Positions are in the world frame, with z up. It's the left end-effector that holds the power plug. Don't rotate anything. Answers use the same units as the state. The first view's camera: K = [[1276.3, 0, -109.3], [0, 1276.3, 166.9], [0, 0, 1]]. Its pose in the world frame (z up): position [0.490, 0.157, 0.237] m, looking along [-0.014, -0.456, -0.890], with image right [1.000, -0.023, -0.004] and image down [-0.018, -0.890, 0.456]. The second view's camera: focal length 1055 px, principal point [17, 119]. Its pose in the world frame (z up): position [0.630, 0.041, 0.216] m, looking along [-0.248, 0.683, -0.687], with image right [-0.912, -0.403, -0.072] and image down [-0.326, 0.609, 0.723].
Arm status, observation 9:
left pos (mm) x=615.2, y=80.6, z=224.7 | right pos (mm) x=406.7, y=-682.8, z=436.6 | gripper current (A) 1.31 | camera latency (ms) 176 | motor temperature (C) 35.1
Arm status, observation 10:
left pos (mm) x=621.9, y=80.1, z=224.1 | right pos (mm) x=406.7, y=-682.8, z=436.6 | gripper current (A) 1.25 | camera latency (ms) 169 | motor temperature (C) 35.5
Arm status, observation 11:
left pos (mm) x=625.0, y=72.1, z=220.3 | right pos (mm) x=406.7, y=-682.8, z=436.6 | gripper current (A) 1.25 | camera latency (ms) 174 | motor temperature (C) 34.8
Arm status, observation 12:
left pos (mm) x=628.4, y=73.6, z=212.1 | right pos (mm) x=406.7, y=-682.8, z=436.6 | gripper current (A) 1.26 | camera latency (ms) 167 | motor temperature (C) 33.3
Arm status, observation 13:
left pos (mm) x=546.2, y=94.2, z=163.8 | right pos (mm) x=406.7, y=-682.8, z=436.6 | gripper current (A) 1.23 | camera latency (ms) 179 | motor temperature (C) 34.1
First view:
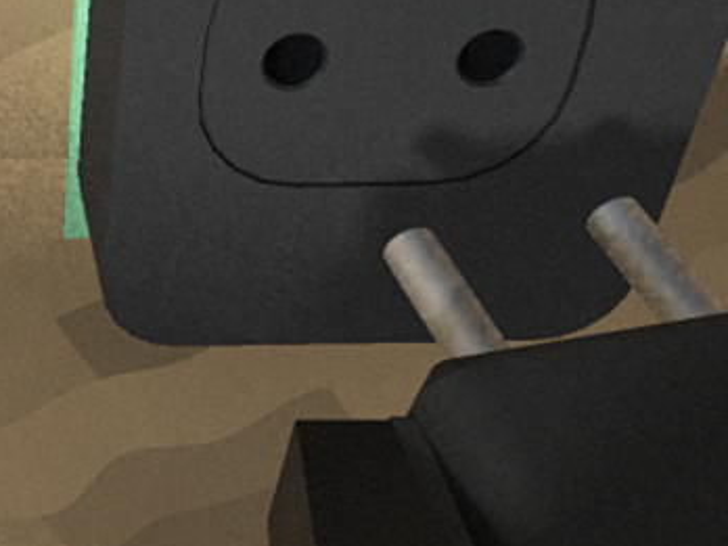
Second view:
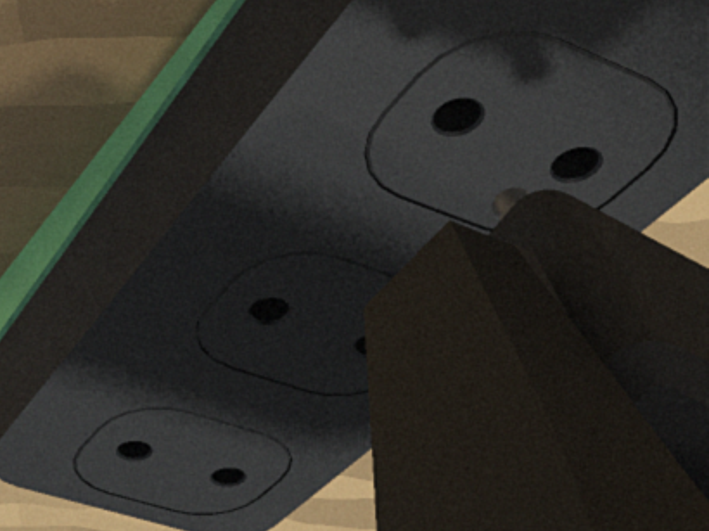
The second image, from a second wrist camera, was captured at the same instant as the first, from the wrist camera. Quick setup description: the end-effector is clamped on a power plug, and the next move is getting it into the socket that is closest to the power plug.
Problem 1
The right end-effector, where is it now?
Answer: x=406.7, y=-682.8, z=436.6

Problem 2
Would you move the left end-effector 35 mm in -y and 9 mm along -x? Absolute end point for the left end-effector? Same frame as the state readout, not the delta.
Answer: x=537.2, y=59.2, z=163.8

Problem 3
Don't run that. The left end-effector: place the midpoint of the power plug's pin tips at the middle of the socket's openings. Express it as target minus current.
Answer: x=-3.4, y=6.4, z=-21.4
